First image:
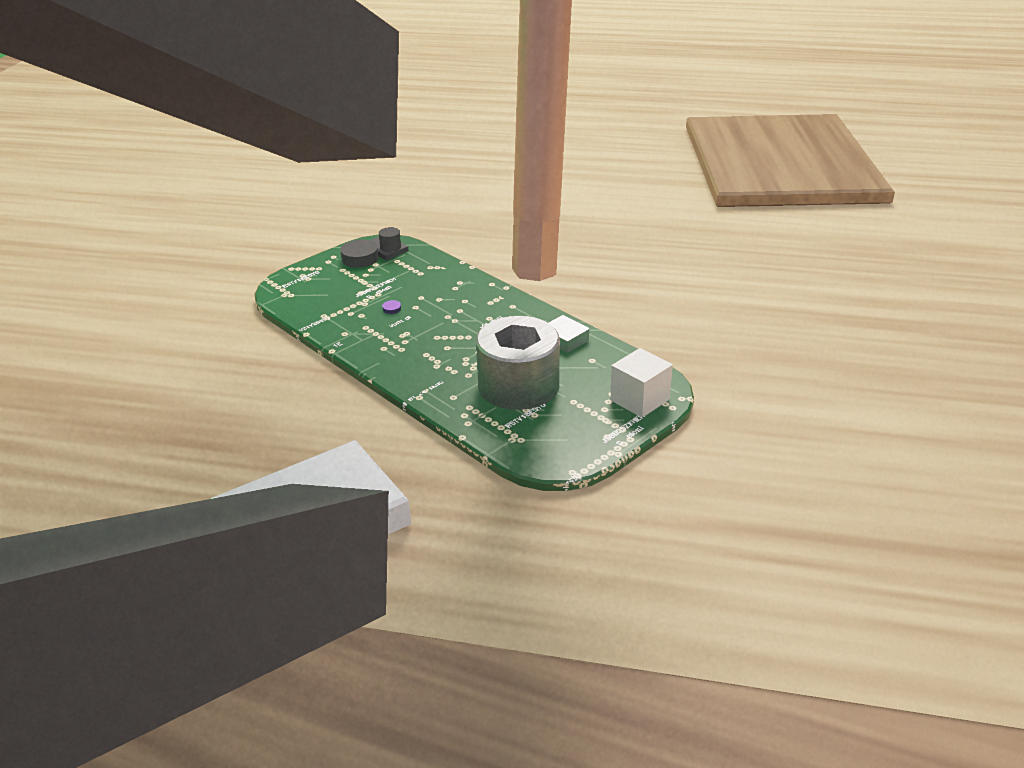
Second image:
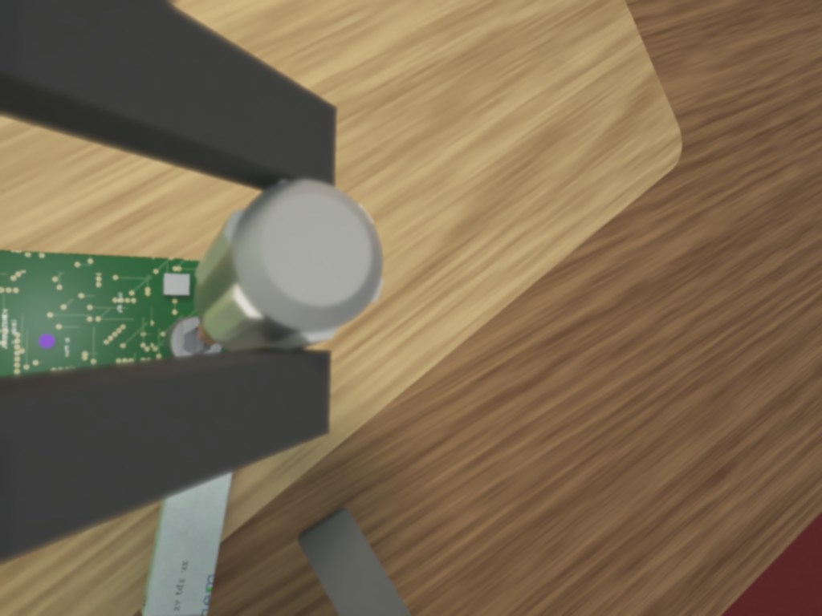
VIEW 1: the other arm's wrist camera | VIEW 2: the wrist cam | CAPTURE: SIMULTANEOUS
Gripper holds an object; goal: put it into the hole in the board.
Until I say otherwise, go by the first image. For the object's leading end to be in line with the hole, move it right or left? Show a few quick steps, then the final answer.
Tip at (533, 274), hole at (517, 336)
Gap along the axis ≈ 11.2 mm
Pushed straight in, it lands at (534, 332)
Its miss has a component of 16.9 px right
Scale that way ≈ 5.98 px/mm
Offset = 16.9 / 5.98 = 2.8 mm
=> left

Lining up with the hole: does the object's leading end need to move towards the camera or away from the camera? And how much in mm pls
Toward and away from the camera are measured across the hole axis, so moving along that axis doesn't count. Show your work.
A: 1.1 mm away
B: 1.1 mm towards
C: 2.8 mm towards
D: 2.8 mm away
Tip at (533, 274), hole at (517, 336)
Gap along the axis ≈ 11.2 mm
Pushed straight in, it lands at (534, 332)
Its miss has a component of 3.6 px away from the camera
Scale that way ≈ 3.22 px/mm
Offset = 3.6 / 3.22 = 1.1 mm
=> B

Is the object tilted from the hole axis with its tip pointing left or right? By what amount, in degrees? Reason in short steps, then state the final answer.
Tip at (533, 274)
30 mm back along its center line: (542, 83)
If it were straight, that would be at (531, 90)
The difference has a component of 10.9 px right
At about 6.87 px/mm, that's 10.9 / 6.87 = 1.6 mm
Its rear end leans asin(1.6 / 30) = 3° that way, so its tip points left
=> left, 3°

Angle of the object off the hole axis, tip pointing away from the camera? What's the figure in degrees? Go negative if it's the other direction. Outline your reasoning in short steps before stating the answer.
If it were straight, the object would be seen about 61° from end-on
It's seen about 69° from end-on
Its rear end leans 69 - 61 = 8° away from the camera, so its tip points towards the camera
=> -8

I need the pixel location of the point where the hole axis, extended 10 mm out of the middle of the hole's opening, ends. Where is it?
(516, 284)

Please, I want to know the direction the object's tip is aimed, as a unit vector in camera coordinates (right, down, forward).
[-0.03, 0.89, 0.46]

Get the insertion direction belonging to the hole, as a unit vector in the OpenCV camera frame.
[0.02, 0.82, 0.58]

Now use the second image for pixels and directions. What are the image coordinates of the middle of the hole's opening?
(197, 341)

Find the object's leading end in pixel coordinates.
(210, 332)

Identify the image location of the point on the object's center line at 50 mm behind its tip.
(252, 300)

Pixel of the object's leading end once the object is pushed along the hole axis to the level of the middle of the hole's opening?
(201, 331)

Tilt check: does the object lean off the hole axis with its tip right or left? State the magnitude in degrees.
right, 3°
